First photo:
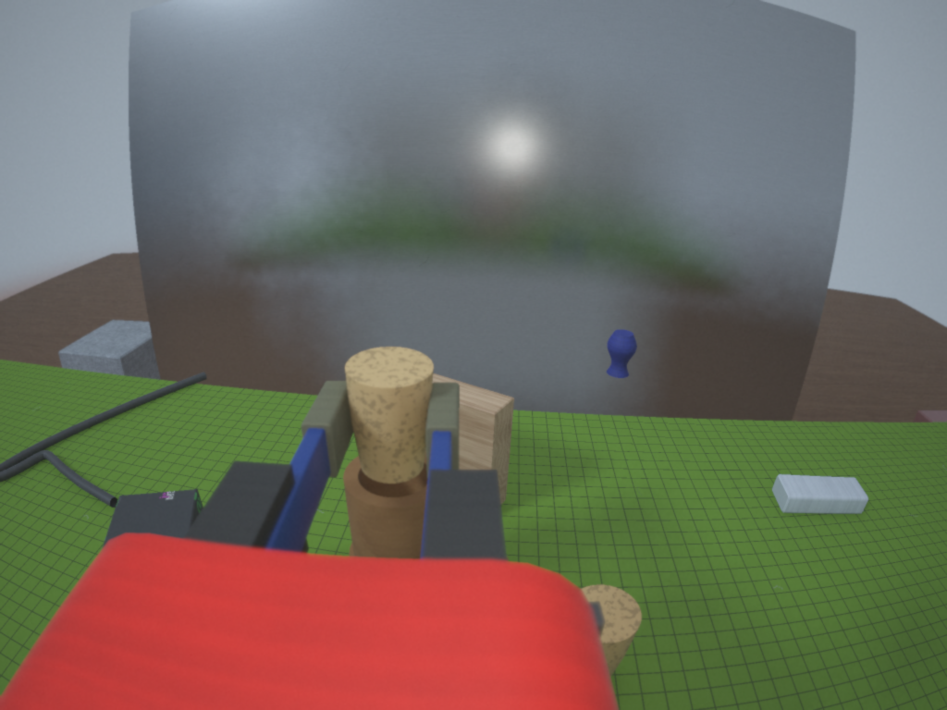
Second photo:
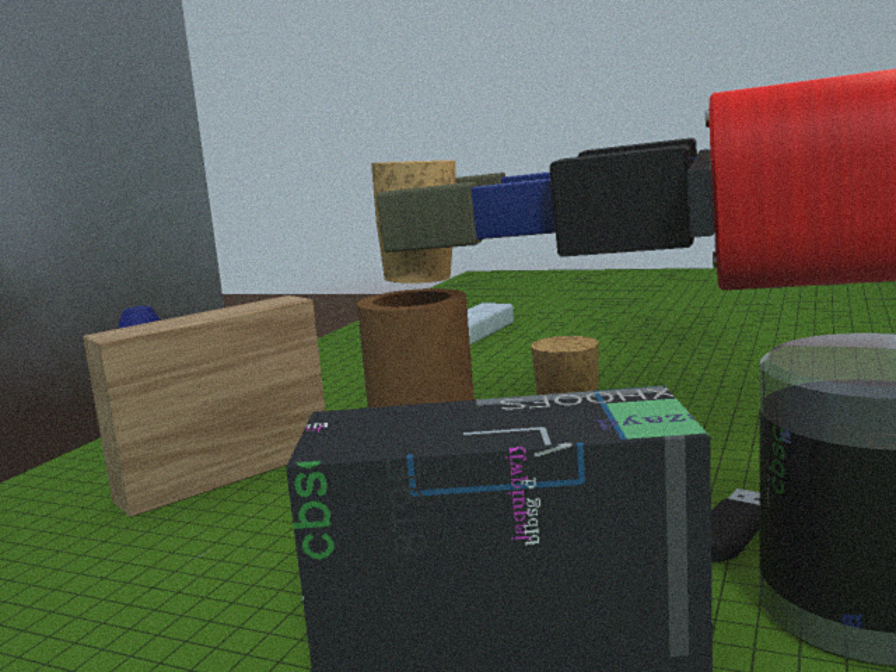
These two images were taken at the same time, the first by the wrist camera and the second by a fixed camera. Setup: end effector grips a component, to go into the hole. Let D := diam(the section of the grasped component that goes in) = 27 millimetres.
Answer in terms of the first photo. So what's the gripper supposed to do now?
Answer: Swing the component's top 3° farther from the camera, pivoting on its bottom. Shift the component 0.5 mm right and 2.8 mm farther from the camera. Then guide it straight in.

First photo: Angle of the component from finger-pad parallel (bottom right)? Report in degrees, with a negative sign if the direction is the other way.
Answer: -2

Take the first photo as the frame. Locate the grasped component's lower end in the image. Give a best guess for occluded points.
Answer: [392, 463]

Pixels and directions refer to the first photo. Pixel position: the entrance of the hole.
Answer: [394, 474]

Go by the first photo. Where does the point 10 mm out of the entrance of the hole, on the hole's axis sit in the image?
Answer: [393, 452]

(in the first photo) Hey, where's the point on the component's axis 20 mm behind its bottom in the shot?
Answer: [390, 416]

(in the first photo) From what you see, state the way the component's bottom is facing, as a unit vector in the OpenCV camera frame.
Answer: [-0.06, 0.90, 0.43]

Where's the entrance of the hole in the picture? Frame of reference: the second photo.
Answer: [411, 298]

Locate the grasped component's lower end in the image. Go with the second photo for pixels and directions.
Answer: [417, 278]

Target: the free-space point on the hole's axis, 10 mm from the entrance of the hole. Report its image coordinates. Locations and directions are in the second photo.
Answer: [409, 270]

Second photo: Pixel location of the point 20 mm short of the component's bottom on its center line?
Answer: [415, 220]

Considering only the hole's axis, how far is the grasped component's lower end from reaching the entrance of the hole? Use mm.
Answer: 7.4 mm

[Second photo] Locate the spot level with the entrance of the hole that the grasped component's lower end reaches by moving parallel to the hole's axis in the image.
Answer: [419, 298]

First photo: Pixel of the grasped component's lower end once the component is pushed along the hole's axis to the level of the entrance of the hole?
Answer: [393, 479]

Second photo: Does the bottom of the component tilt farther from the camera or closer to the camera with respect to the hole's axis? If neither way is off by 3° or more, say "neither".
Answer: neither
